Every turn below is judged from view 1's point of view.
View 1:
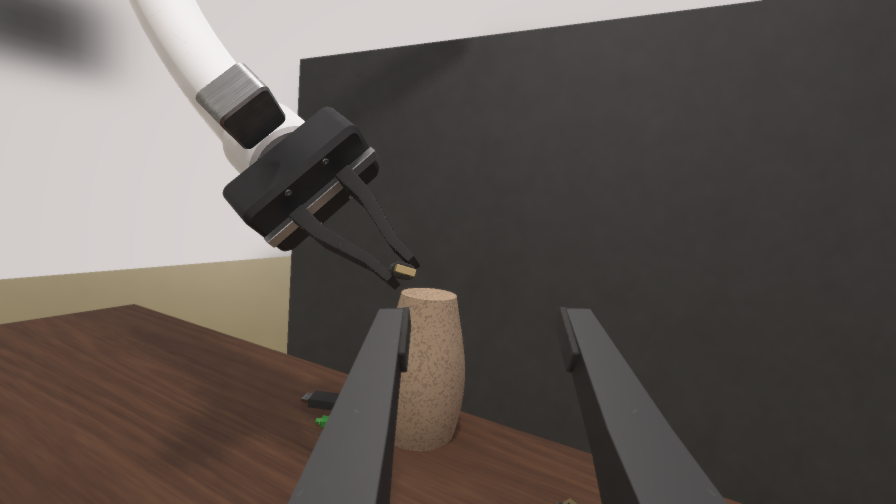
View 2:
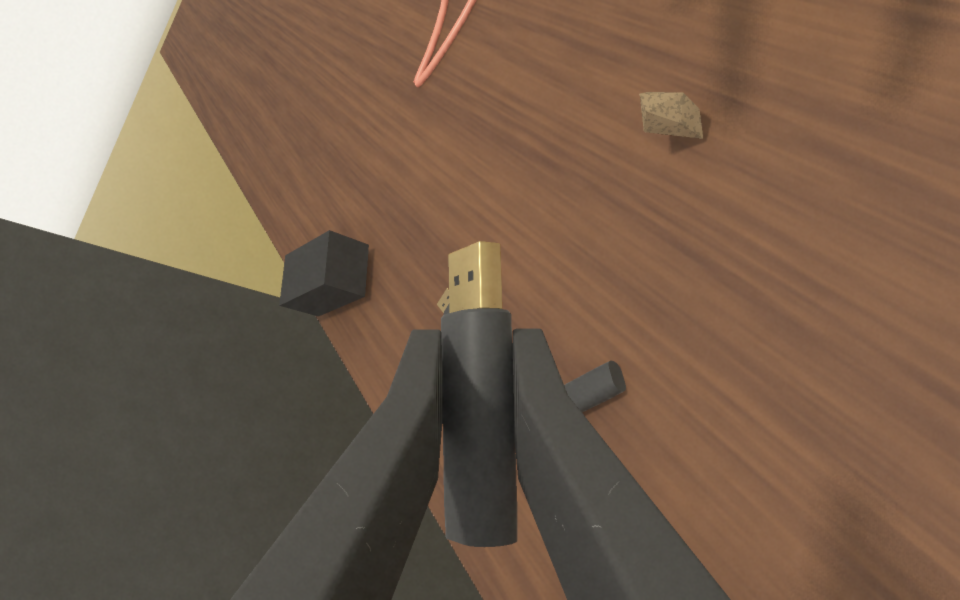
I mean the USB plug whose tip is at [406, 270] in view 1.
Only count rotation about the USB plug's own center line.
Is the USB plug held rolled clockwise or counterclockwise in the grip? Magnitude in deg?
Counterclockwise, 29.6 deg
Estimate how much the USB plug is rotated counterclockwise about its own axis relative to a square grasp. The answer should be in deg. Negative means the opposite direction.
29.6
